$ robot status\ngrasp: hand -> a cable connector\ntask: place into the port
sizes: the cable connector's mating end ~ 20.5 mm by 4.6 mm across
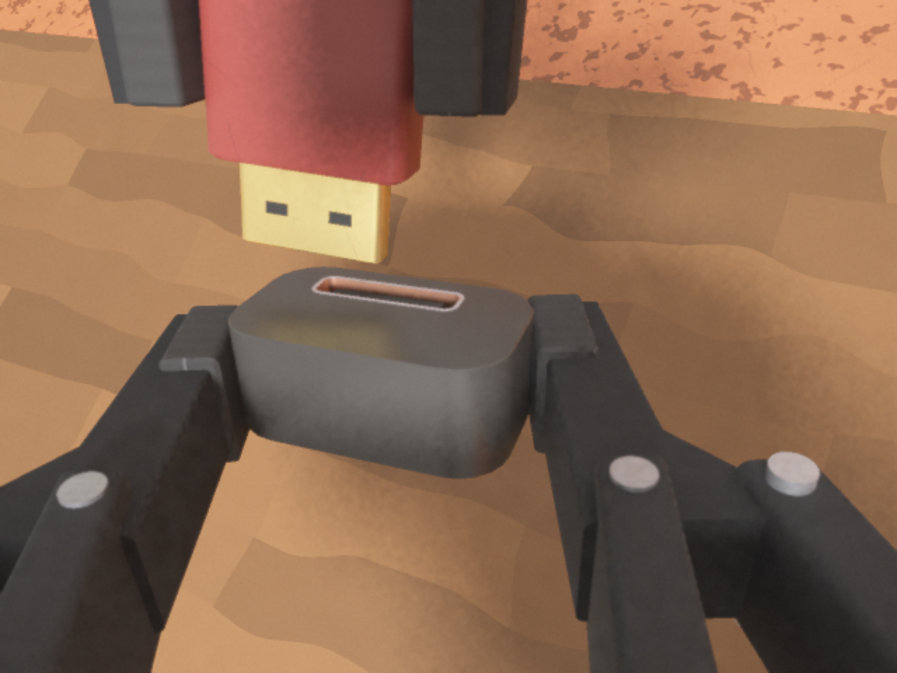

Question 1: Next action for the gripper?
Tilt the cable connector's rear end 6° to the left, pivoting on its tip. Roll it 6° clockwise, as seen from its rear end. Move the cable connector 9.5 mm to the right and 4.6 mm toward the viewer. Then push it straight in.
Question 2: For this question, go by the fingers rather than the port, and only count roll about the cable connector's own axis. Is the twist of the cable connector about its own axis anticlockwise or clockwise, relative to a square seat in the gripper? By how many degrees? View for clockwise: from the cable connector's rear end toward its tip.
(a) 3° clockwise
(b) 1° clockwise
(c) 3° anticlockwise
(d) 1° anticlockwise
a
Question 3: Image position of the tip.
(314, 247)
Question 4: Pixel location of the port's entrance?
(386, 292)
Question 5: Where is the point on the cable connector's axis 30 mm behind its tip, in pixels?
(315, 13)
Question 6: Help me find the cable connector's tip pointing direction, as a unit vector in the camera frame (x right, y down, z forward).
[-0.09, 0.87, 0.48]
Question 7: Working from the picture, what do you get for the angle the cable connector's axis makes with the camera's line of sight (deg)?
69°
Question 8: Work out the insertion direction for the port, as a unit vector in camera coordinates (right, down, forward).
[0.02, 0.87, 0.50]
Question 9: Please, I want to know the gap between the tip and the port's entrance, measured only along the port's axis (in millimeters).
5.7 mm
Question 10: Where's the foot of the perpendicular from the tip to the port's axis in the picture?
(384, 255)
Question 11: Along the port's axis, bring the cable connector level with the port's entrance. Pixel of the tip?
(318, 284)
